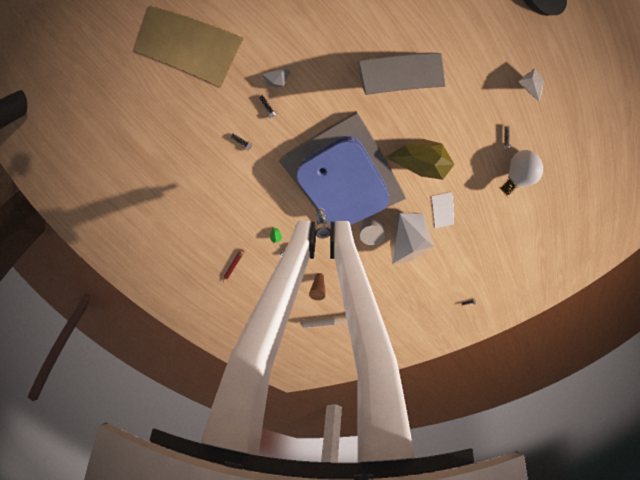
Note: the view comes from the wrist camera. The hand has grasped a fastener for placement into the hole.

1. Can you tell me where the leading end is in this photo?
(320, 211)
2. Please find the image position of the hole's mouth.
(322, 171)
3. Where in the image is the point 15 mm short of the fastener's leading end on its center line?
(322, 224)
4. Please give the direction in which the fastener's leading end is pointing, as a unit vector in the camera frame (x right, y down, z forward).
[-0.08, -0.64, 0.76]
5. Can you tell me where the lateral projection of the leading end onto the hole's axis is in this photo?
(313, 213)
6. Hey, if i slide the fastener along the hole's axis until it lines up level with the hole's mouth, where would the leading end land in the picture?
(327, 169)
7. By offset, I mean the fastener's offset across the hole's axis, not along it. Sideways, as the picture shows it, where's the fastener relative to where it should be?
Too far right
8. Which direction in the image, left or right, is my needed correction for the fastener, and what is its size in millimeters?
Left, 4 mm
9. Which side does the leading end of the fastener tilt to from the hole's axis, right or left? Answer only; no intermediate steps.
left
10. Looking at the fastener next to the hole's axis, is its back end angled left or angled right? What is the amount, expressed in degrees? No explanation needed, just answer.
10° right
